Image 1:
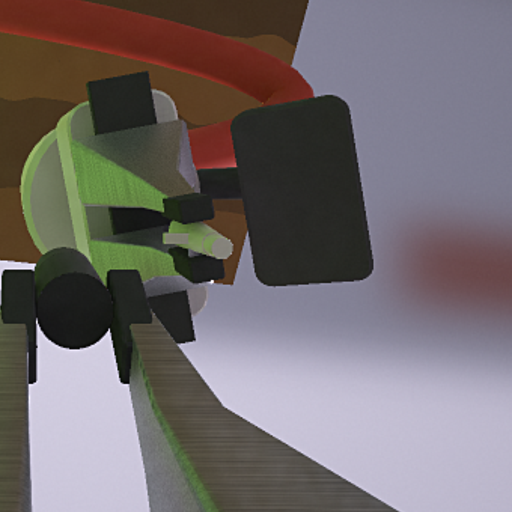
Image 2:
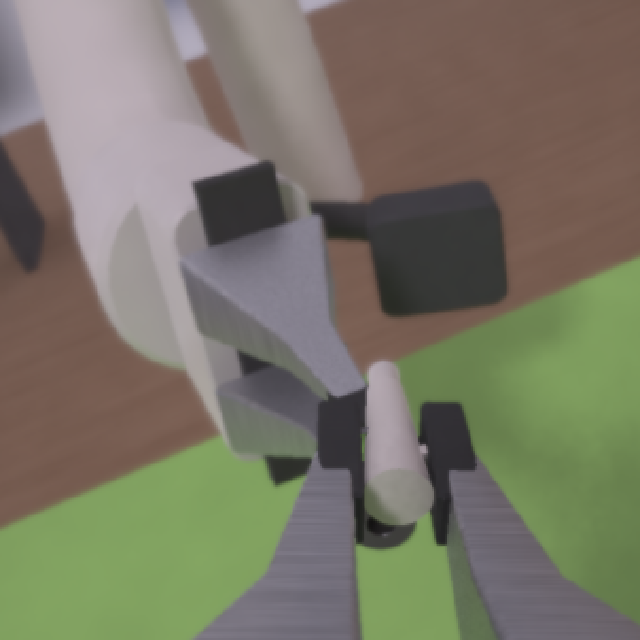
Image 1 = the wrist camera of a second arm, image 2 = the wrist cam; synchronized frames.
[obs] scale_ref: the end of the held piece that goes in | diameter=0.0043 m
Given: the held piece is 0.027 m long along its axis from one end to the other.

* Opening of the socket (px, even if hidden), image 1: [63, 277]
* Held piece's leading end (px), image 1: [222, 248]
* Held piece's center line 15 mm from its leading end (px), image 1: [200, 237]
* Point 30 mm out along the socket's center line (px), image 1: [54, 252]
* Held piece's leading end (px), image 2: [383, 373]
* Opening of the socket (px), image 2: [381, 524]
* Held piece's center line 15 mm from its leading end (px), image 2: [390, 434]
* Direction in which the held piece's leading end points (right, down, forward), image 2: [0.03, -0.42, 0.91]
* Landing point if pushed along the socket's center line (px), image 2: [381, 358]
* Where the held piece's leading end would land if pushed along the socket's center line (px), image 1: [229, 251]
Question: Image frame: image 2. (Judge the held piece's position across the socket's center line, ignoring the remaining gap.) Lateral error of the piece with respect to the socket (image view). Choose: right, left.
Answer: Right
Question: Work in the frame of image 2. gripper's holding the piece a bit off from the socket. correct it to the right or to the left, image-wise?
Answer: to the left
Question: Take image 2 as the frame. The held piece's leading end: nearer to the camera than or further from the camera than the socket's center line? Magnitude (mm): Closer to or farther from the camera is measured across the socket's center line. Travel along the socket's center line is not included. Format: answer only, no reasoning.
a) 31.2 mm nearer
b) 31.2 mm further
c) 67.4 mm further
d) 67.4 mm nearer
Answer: a
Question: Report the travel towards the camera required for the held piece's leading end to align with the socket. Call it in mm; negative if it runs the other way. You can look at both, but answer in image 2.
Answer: -31.2
